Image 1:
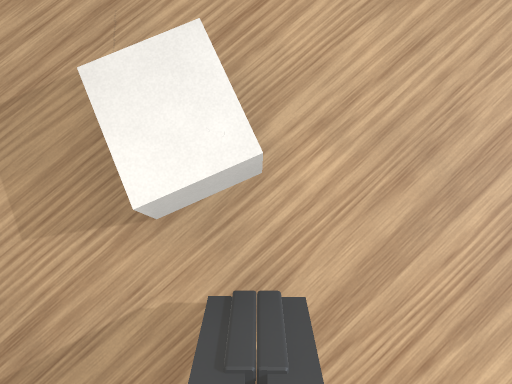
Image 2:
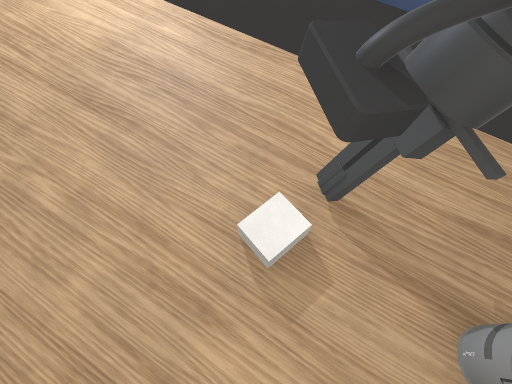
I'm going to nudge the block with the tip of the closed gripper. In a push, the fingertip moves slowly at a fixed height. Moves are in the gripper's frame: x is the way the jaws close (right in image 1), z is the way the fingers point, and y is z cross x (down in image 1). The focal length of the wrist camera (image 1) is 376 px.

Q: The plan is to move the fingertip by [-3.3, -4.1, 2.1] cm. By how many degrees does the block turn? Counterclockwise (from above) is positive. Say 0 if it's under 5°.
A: -29
